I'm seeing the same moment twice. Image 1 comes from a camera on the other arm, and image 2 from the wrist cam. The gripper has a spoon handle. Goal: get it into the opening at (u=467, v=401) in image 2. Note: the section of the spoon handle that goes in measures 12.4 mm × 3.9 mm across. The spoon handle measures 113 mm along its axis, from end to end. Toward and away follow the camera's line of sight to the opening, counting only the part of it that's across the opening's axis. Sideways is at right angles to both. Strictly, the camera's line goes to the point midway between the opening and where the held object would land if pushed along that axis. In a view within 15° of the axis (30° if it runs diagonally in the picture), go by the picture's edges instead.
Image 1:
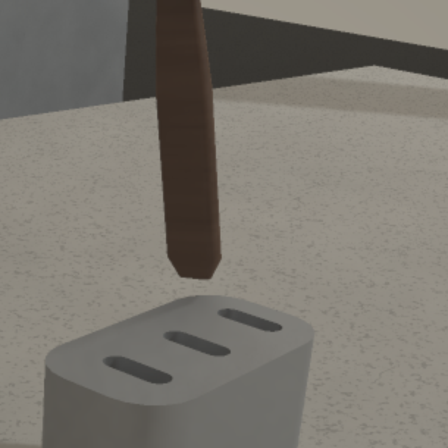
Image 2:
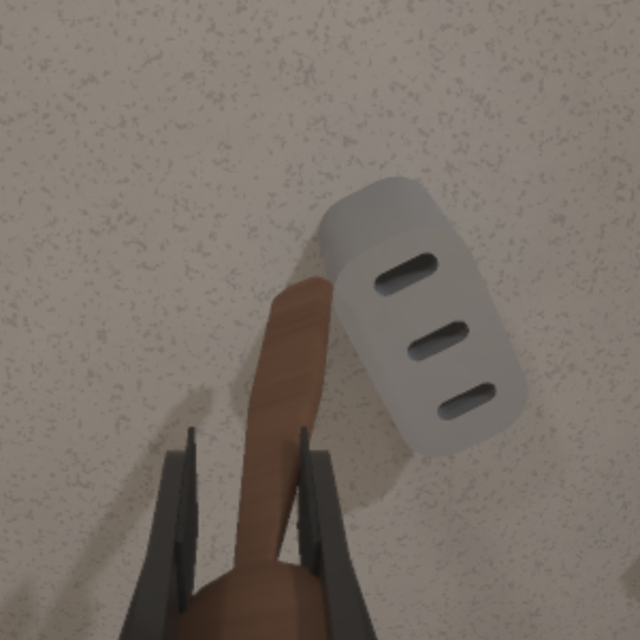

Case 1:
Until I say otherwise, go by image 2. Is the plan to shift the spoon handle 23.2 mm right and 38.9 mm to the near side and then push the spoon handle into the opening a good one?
Not yet. That move goes the wrong way. Swing the spoon handle's tail end 9.5° right and 2.7° to the near side, pivoting on its leading end. Move the spoon handle 23.2 mm right and 38.9 mm to the far side. Then guide it straight in.
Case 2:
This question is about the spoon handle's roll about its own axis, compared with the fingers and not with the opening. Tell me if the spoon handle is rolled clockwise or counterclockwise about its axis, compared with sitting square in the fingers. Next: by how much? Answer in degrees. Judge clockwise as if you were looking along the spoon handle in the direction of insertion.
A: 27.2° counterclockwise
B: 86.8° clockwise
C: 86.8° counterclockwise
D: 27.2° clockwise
A
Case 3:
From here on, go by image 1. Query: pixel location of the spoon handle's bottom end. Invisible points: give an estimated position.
(195,277)
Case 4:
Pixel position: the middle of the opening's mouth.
(137,369)
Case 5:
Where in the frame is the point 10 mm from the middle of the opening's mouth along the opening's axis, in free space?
(141,313)
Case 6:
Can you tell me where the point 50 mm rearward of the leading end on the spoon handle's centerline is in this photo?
(178,12)
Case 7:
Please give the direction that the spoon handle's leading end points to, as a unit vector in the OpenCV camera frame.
[0.10, 0.93, 0.36]
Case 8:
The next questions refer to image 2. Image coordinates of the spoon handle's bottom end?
(304,285)
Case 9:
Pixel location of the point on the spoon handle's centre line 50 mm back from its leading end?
(275,453)
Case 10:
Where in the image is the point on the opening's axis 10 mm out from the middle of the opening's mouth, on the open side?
(478,426)
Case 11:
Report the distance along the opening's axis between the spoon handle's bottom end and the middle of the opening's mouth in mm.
1.5 mm
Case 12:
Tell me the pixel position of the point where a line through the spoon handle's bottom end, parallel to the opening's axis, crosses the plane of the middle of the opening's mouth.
(303,282)
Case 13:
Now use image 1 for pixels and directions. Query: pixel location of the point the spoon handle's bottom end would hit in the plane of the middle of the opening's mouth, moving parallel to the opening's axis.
(194,284)
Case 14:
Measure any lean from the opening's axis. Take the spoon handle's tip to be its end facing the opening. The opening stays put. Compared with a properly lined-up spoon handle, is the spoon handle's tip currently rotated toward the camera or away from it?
The tip is rotated 4.5° toward the camera.
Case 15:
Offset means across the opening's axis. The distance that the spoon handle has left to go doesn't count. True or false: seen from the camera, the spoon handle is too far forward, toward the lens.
False
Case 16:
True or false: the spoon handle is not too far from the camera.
False
